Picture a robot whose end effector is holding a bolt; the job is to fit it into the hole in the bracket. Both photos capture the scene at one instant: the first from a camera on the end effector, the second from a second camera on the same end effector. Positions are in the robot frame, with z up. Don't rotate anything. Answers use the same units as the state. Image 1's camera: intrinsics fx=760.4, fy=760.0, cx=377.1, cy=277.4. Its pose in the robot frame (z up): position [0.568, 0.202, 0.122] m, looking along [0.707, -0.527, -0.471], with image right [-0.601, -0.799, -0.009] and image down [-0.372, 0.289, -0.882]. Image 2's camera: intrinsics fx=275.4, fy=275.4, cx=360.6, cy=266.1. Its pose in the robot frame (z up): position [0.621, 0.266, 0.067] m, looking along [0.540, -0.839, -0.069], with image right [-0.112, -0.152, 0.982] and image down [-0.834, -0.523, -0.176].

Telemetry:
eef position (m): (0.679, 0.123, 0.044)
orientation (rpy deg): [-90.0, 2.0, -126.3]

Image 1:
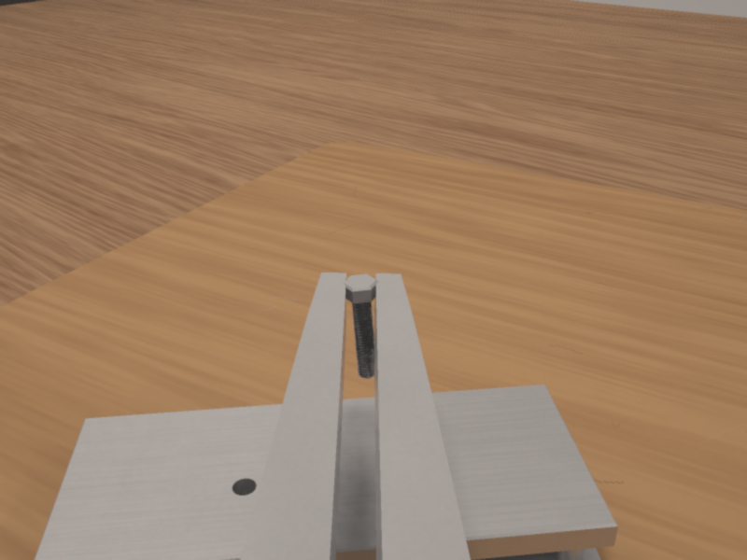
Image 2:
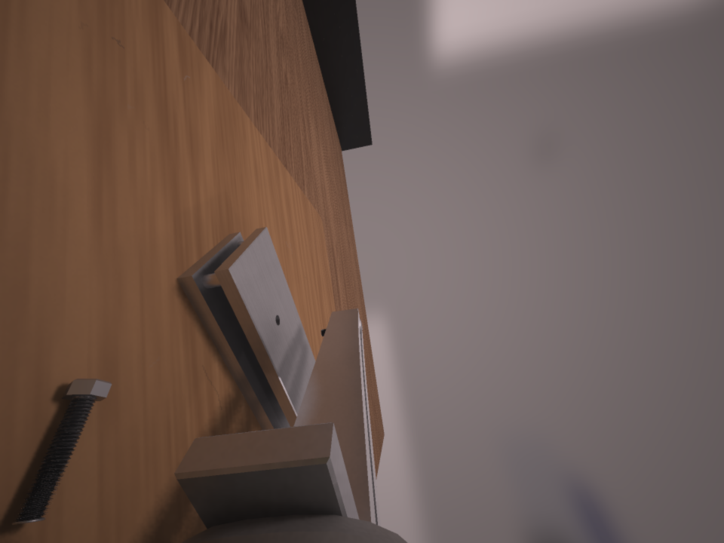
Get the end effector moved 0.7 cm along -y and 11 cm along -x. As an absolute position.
(0.569, 0.116, 0.044)

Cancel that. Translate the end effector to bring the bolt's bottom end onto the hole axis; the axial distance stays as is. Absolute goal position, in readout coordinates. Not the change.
(0.676, 0.154, 0.044)
